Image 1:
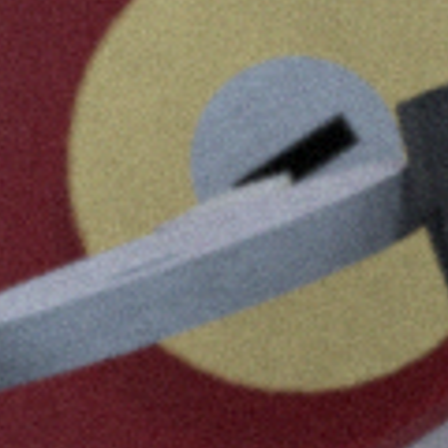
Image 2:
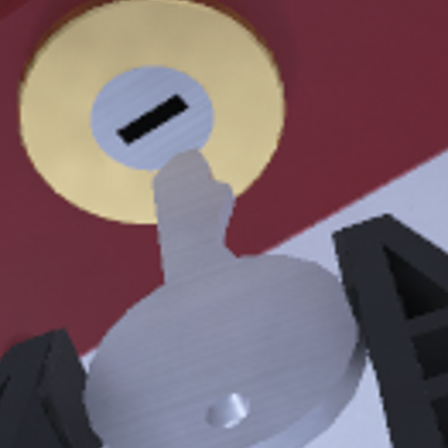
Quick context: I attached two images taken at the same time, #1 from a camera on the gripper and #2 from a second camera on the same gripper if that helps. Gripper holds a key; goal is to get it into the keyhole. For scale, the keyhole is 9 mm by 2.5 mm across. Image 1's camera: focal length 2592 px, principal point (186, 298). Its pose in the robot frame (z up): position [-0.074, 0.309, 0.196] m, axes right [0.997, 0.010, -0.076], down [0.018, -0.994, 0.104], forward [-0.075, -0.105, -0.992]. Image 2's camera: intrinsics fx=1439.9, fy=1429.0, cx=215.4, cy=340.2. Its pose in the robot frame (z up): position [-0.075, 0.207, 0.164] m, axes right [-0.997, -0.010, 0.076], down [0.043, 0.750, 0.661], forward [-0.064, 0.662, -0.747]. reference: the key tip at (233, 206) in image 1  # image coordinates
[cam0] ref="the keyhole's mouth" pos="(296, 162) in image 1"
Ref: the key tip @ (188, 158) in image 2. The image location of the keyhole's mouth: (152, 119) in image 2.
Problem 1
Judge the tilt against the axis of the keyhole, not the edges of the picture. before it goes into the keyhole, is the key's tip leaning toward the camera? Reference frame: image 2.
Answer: no

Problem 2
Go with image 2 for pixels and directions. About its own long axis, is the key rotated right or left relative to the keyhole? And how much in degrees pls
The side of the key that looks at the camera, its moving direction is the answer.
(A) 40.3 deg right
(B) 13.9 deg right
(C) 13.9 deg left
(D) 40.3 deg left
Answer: B

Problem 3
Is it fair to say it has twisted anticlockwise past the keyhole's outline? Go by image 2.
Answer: No

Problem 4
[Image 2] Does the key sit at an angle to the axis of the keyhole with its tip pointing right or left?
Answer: left

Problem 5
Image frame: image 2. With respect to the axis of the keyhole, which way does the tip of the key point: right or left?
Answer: left

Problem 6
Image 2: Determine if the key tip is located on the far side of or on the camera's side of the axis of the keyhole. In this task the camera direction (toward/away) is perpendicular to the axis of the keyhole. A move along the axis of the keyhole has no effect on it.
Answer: camera's side

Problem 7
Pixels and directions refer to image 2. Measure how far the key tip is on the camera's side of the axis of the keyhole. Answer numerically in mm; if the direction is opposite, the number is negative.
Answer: 2.0

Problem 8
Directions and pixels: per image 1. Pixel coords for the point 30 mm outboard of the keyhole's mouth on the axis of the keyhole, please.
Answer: (277, 190)

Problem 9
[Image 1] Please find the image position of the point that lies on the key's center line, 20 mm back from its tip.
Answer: (202, 241)

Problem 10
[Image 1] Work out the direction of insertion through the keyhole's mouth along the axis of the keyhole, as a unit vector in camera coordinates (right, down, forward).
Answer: [0.08, -0.10, 0.99]

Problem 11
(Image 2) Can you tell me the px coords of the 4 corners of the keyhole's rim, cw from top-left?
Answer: (115, 131), (177, 92), (189, 107), (127, 145)

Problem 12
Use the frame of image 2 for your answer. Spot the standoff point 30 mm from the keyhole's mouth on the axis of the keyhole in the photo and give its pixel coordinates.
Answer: (165, 279)

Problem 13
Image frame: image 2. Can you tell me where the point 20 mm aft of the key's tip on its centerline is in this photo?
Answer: (206, 265)

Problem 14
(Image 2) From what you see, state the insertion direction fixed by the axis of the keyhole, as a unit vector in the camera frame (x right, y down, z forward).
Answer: [-0.08, -0.66, 0.75]

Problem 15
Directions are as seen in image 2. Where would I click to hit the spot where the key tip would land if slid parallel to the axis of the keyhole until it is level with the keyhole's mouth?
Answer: (182, 102)

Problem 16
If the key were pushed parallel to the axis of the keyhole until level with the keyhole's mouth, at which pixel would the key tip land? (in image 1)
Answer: (243, 195)
